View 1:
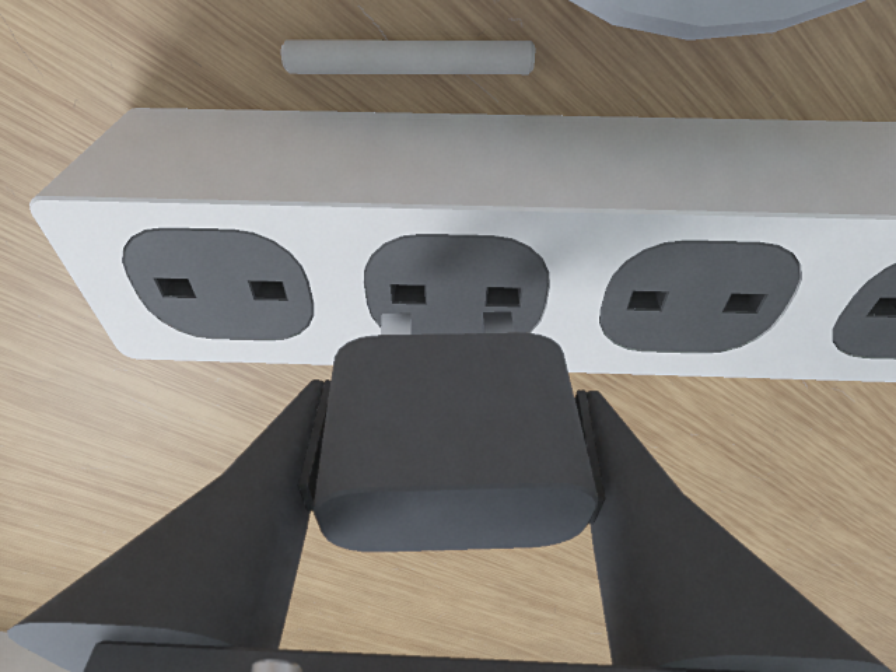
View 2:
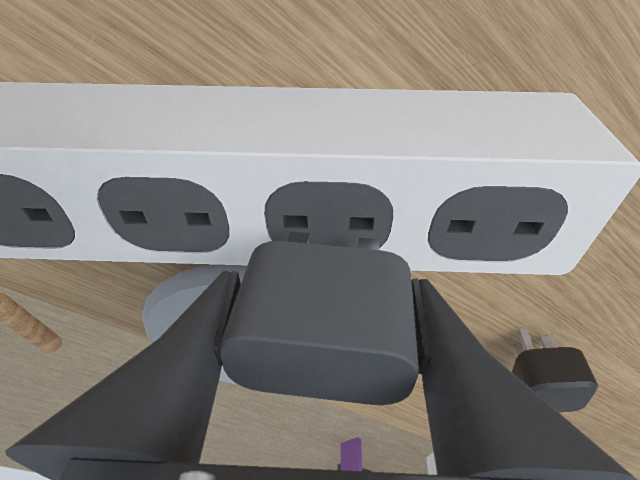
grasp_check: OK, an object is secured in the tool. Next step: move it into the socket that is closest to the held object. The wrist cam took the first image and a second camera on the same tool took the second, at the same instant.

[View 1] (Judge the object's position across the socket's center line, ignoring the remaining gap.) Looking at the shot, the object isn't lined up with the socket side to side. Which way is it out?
Left

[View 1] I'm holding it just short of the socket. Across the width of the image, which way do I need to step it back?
To the right.

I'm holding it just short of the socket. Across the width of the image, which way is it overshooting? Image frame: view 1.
To the left.

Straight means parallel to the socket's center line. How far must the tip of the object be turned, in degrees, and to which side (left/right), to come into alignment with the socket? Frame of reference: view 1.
4 degrees, right

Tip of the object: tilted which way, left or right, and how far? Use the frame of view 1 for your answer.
4° to the left

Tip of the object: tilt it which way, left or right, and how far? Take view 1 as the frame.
4° to the right

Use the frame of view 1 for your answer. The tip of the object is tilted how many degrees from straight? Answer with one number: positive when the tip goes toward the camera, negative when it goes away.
+3°

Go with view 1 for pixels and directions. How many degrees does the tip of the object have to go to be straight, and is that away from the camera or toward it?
3°, away from the camera

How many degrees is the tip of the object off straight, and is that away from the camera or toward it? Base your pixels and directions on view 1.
3°, toward the camera
